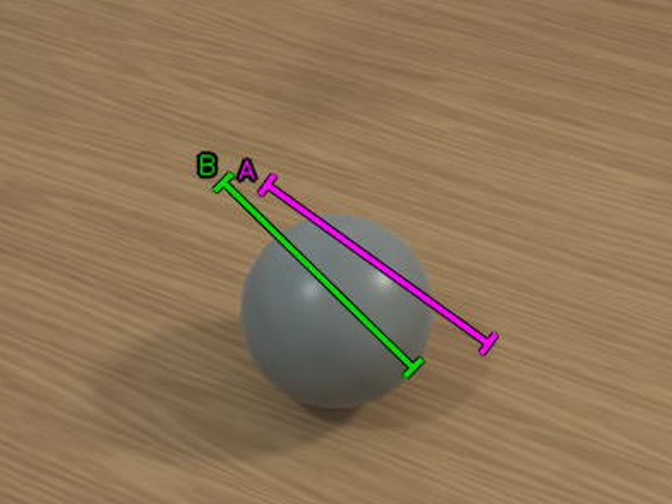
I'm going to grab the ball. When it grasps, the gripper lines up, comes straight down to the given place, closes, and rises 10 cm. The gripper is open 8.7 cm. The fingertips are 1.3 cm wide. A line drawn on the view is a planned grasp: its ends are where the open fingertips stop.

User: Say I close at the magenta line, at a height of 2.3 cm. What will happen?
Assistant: A finger catches its edge, and pushes it aside.
